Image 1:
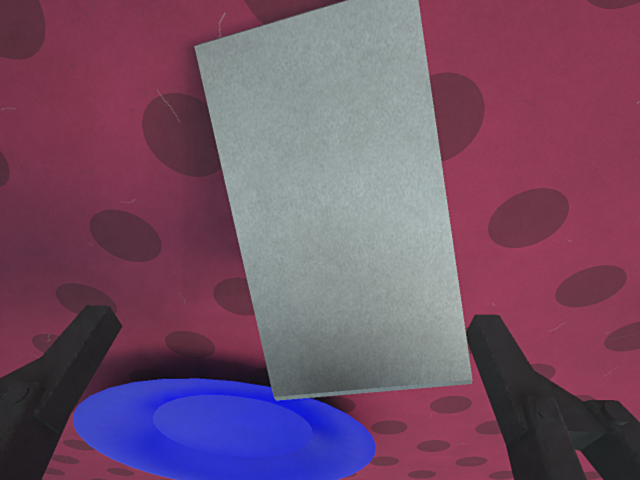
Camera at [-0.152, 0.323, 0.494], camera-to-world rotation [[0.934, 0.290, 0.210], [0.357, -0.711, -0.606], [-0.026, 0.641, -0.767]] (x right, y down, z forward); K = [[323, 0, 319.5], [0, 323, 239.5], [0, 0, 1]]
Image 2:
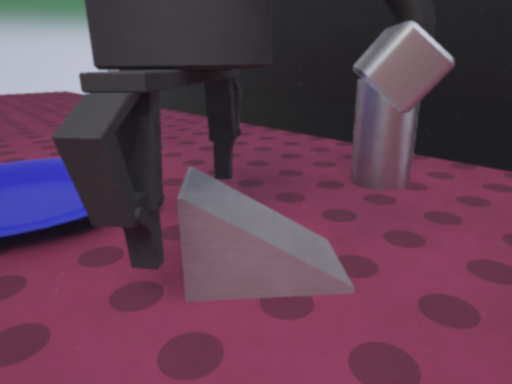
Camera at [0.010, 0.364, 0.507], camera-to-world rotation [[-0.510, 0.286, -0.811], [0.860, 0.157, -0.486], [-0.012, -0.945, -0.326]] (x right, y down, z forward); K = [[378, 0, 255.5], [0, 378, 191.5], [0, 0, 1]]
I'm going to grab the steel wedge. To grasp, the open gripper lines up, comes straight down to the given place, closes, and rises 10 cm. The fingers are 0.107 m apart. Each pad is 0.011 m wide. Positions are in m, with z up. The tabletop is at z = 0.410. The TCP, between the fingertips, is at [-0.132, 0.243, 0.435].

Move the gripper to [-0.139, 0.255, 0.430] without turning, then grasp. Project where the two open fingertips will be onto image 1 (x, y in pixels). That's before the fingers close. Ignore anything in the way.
[100, 273] and [471, 281]

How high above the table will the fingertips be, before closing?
0.020 m

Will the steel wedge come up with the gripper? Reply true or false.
true

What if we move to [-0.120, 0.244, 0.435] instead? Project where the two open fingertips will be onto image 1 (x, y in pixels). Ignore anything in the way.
[157, 324] and [503, 332]

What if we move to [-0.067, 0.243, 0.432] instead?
[314, 352] and [620, 360]
